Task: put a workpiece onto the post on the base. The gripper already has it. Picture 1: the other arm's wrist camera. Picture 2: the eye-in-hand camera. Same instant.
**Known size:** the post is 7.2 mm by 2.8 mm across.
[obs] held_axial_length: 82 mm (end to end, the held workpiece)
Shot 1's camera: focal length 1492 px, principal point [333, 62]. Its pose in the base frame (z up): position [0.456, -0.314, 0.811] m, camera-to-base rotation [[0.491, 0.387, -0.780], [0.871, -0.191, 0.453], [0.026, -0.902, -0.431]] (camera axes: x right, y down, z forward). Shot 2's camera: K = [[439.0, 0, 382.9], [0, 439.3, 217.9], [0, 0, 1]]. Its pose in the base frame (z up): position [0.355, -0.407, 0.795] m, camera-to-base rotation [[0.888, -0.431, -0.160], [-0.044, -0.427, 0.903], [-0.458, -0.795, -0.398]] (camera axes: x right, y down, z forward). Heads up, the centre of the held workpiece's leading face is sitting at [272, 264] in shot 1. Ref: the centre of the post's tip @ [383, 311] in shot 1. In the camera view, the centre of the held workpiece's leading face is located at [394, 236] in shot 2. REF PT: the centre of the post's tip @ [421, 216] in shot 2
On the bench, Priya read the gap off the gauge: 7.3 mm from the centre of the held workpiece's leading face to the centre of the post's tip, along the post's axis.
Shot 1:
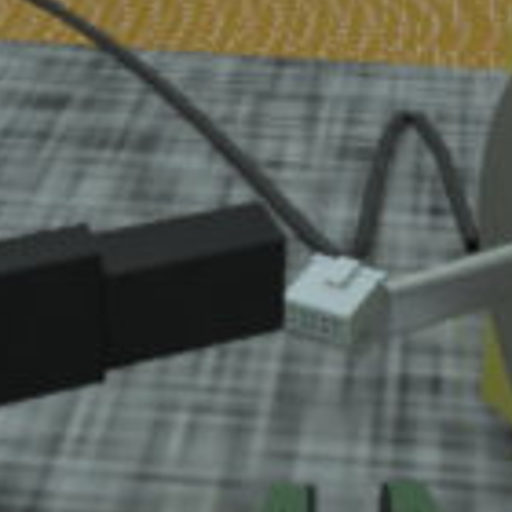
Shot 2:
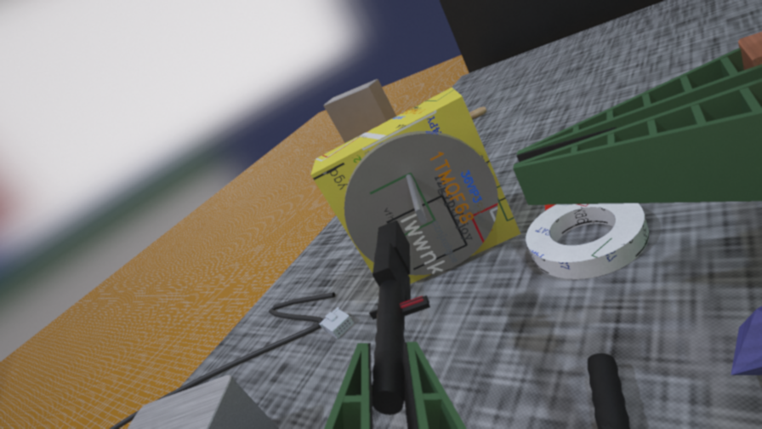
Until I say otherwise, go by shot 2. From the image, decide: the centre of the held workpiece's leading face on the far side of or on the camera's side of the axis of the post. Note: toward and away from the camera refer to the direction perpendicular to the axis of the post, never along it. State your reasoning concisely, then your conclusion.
Shot 2: leading end at [394, 236], post at [421, 216]
Shot 1: leading end at [272, 264], post at [383, 311]
Let g be the gap along the axis, d the offset away from shot 2's camera, and s the offset to the right in shot 2
s ≈ -12.7 mm
In shot 2 it looks 4.7 mm out along the axis: 0.44 g + 0.9 d + 0.07 s = 4.7
In shot 1 it looks 10.8 mm out along the axis: 0.9 g + 0.36 d - 0.26 s = 10.8
Solving: g = 7.3 mm, d = 2.7 mm
=> far side
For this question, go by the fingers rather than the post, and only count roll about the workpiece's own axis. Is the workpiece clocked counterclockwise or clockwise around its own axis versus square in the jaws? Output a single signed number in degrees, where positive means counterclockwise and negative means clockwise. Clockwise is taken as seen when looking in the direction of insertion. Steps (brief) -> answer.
Across its leading end, its midline runs from [384, 239] to [403, 232]
Square in the fingers, that would run from [383, 235] to [404, 236]
So it's rolled about 26° counterclockwise
=> 26
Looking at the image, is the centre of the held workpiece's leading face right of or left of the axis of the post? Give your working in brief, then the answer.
Leading end at [394, 236], post at [421, 216]
Gap along the axis ≈ 7.3 mm
Pushed straight on, it lands at [393, 228]
Its miss has a component of 30.0 px left
Scale that way ≈ 2.36 px/mm
Offset = 30.0 / 2.36 = 12.7 mm
=> left
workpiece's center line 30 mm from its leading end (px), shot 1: [15, 320]
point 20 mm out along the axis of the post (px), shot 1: [221, 362]
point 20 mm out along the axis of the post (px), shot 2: [427, 238]
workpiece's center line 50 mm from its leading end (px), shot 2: [390, 316]
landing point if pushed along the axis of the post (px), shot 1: [327, 249]
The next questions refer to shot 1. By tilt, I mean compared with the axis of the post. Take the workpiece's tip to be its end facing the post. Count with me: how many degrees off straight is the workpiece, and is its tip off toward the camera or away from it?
4 degrees, toward the camera.
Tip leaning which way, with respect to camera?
Toward the camera.
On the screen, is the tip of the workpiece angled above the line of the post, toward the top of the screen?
No
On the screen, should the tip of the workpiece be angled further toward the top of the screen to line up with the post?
Yes
